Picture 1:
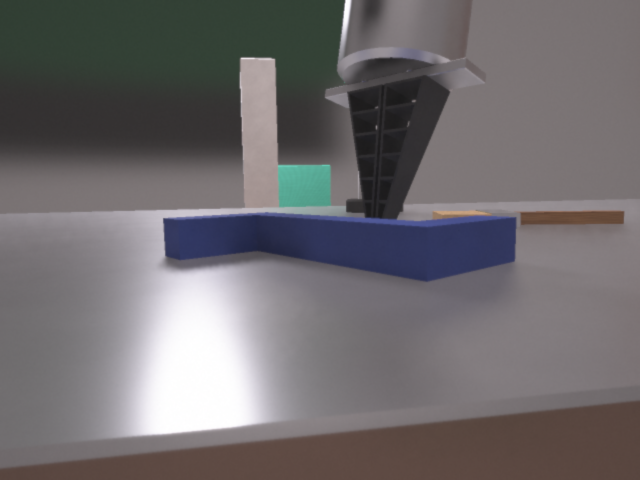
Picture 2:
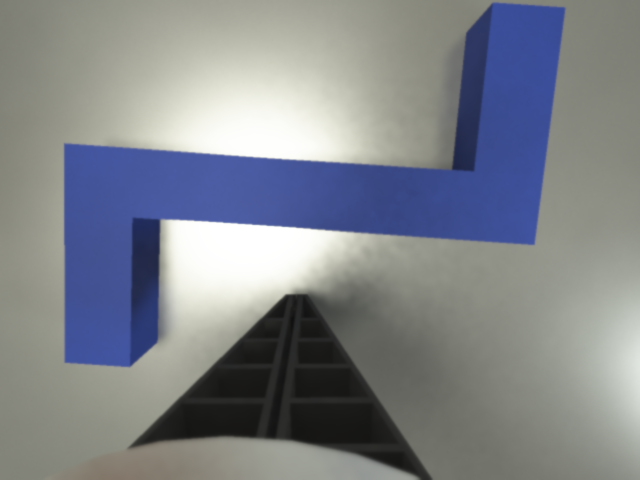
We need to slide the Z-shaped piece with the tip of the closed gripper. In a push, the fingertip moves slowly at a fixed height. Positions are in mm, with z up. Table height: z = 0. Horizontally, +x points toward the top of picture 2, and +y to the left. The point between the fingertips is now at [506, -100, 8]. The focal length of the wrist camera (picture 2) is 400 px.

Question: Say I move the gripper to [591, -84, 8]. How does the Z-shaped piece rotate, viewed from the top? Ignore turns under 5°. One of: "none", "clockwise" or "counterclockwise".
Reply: clockwise

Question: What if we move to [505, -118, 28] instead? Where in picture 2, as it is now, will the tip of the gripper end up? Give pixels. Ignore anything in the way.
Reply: [347, 326]
